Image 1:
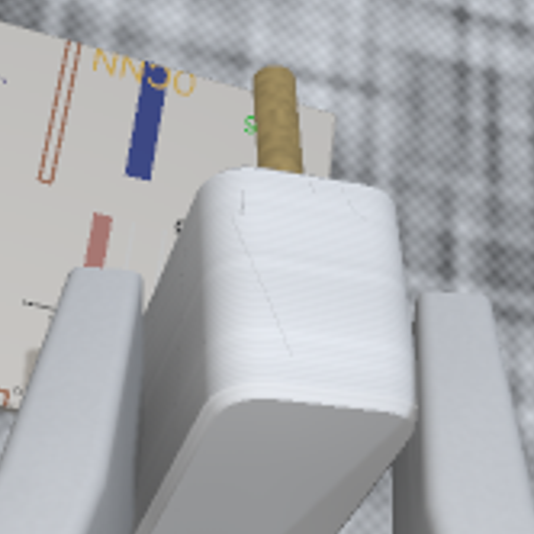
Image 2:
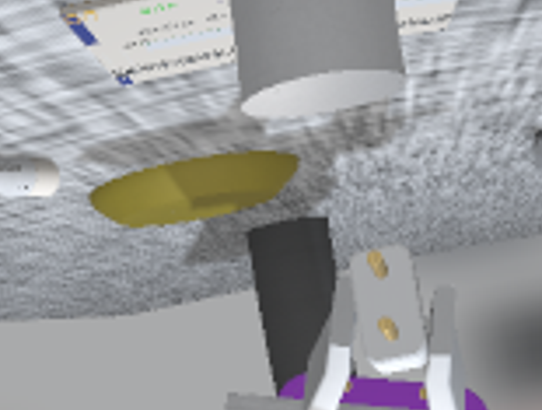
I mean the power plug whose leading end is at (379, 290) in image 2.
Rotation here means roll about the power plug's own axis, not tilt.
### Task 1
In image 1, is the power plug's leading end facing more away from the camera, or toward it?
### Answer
Away

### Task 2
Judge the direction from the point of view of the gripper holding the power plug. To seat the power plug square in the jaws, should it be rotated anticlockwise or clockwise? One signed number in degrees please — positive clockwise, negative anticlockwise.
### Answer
-15.6

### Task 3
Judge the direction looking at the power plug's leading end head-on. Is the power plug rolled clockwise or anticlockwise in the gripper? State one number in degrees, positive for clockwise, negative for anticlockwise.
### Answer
-15.6
